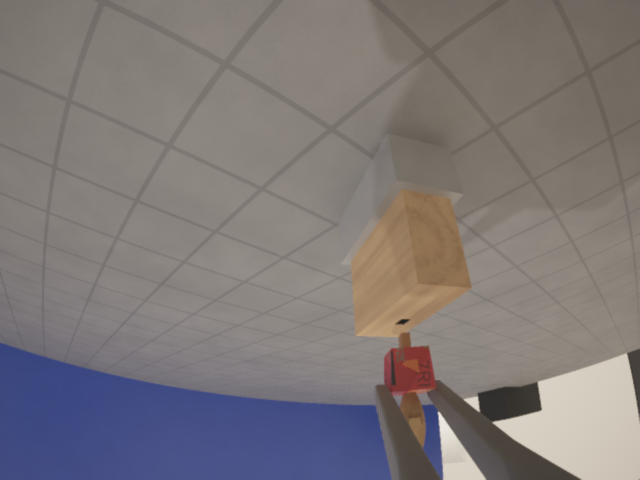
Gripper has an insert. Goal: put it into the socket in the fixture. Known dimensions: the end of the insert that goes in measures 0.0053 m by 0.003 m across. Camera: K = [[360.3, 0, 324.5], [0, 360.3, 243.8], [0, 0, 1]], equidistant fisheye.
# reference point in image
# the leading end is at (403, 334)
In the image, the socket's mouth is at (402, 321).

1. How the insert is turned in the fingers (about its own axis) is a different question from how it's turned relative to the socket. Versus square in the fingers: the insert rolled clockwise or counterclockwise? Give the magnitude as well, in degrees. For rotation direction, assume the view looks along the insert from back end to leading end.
Unclear from this view: probably between 9° clockwise and 22° counterclockwise. A closer look or another angle would help.
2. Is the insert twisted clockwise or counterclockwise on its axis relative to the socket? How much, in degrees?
Can't tell exactly from this view: somewhere between 5° clockwise and 26° counterclockwise. I'd look again from closer, or from another side.
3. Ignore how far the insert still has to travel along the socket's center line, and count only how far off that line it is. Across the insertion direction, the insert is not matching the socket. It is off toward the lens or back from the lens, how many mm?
Toward the lens, 3 mm.
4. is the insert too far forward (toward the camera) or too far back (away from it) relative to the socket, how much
too far forward, 3 mm
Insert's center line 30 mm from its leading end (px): (411, 420)
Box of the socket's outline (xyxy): [394, 319, 411, 324]
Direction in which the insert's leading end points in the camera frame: [-0.02, -0.87, 0.50]
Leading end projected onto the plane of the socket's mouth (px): (402, 319)
